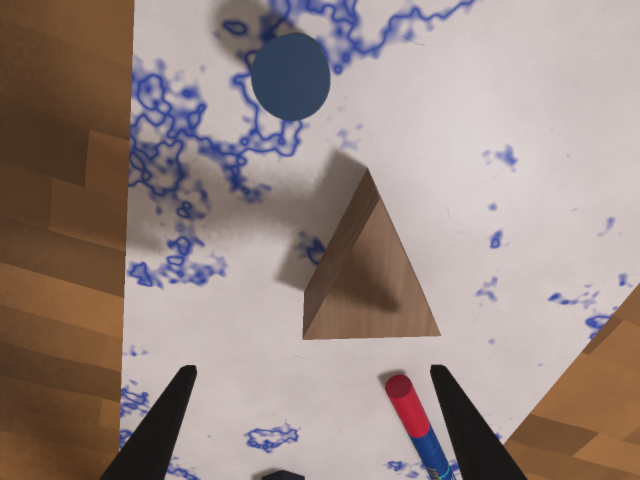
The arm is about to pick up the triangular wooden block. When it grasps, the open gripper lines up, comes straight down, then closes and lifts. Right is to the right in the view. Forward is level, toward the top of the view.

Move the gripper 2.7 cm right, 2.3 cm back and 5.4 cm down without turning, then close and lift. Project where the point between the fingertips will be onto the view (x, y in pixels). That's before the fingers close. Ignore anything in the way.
(367, 318)

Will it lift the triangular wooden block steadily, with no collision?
No

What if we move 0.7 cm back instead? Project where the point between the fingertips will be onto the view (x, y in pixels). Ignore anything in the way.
(314, 382)

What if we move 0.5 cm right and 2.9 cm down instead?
(325, 316)

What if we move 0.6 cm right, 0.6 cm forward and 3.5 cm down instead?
(327, 296)

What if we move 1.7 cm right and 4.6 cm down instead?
(350, 292)

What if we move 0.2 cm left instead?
(309, 368)

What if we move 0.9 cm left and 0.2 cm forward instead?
(290, 365)
